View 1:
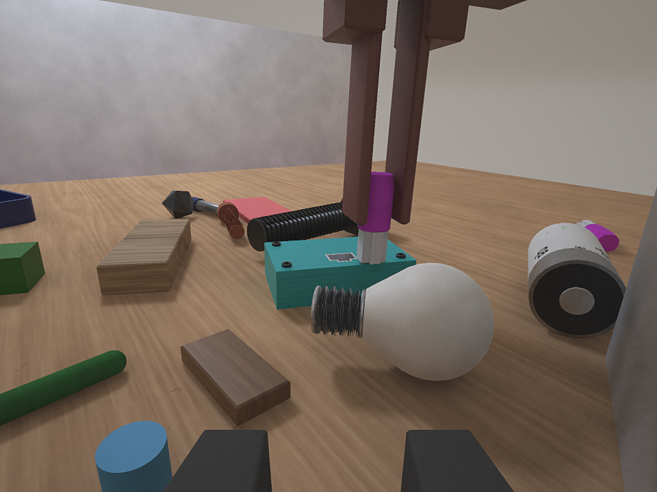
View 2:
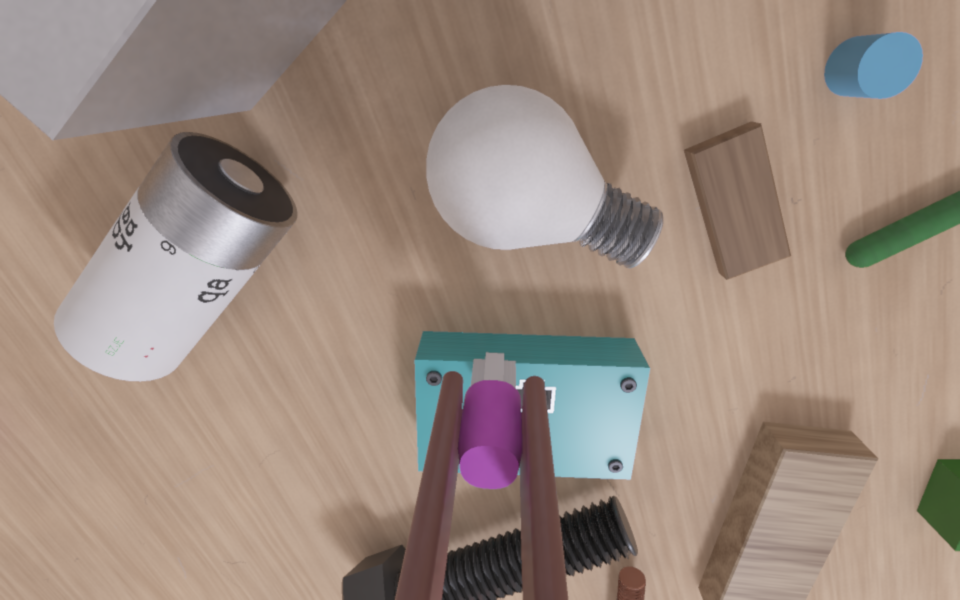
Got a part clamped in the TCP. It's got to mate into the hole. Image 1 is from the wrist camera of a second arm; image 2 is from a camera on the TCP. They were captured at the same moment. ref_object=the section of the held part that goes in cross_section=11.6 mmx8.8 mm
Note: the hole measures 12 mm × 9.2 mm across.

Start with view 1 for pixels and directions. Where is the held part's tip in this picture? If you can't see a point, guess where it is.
[370, 260]

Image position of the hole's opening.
[341, 256]

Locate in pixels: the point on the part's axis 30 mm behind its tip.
[376, 195]

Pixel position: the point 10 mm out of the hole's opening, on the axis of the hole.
[341, 236]

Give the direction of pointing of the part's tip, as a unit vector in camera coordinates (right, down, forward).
[-0.05, 0.95, 0.31]

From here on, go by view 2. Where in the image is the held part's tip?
[494, 369]

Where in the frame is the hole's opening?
[530, 399]

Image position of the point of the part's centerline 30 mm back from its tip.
[490, 439]

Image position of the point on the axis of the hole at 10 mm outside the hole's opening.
[533, 420]

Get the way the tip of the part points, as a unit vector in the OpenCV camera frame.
[0.05, -0.41, 0.91]

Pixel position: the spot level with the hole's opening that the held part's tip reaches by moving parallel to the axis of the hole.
[494, 367]

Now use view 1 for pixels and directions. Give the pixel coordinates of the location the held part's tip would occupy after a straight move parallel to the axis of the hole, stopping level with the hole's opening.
[370, 262]

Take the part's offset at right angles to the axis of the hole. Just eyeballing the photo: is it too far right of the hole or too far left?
It's too far right.

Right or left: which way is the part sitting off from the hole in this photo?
right

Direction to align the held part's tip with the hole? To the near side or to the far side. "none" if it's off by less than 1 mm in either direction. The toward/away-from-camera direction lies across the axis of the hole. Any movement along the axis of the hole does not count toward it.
far side
